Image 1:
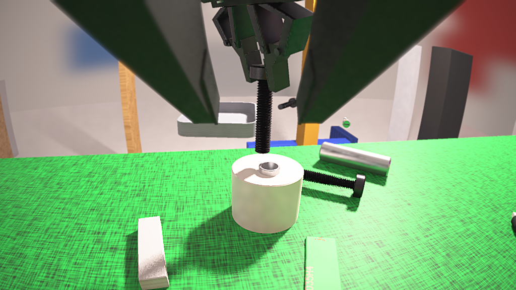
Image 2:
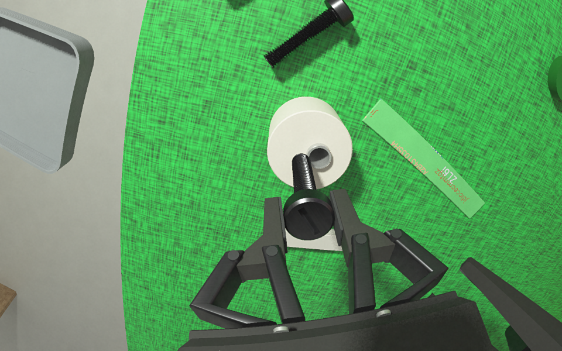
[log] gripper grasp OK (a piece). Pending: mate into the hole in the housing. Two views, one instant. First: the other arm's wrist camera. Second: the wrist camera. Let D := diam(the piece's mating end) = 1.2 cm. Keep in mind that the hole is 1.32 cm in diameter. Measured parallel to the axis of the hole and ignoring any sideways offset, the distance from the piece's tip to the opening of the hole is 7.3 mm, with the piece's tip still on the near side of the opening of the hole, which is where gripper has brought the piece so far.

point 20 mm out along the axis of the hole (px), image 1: [271, 140]
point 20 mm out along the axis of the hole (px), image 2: [322, 170]
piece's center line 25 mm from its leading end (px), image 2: [303, 179]
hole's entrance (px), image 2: [319, 157]
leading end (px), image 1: [262, 151]
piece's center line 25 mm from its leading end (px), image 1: [263, 120]

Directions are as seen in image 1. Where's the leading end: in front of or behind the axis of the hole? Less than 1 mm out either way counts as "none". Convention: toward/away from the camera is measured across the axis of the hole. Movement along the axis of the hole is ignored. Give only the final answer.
behind

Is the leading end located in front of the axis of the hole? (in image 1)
no

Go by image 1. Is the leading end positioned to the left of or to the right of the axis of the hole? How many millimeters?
6.1 mm left
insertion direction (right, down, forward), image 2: [0.00, -0.45, 0.89]
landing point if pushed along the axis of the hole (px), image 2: [300, 157]
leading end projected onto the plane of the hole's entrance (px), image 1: [261, 159]
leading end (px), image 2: [301, 161]
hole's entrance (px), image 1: [269, 165]

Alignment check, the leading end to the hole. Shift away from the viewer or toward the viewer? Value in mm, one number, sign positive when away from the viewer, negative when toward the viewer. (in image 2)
3.0
